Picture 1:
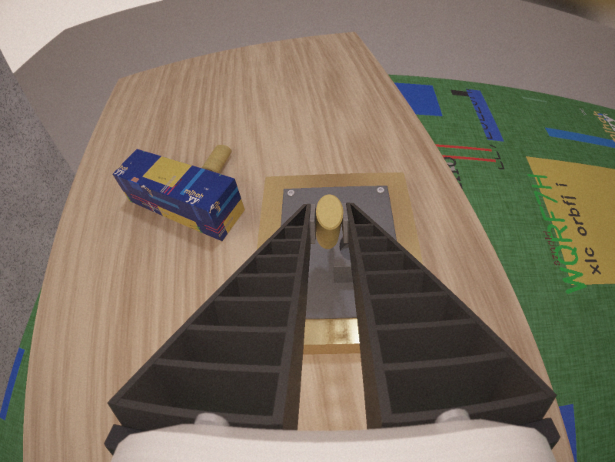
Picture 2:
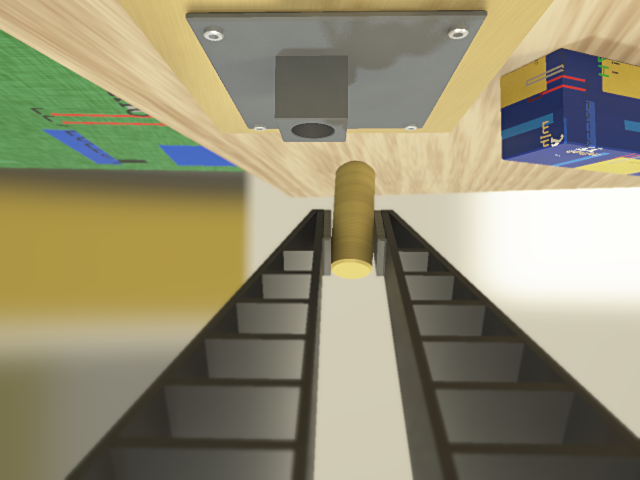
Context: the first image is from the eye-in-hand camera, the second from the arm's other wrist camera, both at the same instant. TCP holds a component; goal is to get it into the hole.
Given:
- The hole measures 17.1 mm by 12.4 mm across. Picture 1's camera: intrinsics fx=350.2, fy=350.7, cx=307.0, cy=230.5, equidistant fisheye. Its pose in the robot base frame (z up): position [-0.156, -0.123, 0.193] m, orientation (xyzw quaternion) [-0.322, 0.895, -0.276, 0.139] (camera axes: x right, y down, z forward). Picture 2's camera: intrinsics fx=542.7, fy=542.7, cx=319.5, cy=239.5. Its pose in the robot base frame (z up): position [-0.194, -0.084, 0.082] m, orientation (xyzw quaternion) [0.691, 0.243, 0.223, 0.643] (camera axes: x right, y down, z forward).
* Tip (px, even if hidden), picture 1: (327, 234)
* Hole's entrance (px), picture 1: (351, 246)
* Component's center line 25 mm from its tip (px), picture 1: (329, 215)
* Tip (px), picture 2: (355, 173)
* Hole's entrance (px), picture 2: (313, 131)
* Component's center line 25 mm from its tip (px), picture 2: (351, 255)
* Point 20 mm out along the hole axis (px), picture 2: (312, 200)
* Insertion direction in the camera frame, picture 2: [0.00, -1.00, 0.07]
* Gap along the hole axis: 12.2 mm
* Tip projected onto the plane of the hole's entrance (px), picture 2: (355, 131)
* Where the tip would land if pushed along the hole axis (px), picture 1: (328, 247)
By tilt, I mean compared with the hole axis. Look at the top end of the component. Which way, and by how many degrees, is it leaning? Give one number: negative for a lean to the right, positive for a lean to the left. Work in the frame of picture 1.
-4°
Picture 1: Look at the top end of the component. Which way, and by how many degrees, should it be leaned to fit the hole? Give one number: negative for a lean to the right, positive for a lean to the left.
+4°
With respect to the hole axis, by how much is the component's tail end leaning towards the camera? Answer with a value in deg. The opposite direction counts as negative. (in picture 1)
16
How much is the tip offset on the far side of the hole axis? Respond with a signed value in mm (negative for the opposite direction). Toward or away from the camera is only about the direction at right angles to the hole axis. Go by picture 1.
-0.9
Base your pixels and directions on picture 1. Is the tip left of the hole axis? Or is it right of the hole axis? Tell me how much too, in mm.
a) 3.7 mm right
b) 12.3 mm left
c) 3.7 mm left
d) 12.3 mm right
b
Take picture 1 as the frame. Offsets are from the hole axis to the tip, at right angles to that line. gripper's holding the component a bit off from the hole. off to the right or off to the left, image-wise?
to the left
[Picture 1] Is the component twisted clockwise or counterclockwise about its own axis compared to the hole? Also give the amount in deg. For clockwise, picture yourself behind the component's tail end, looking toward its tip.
0 deg
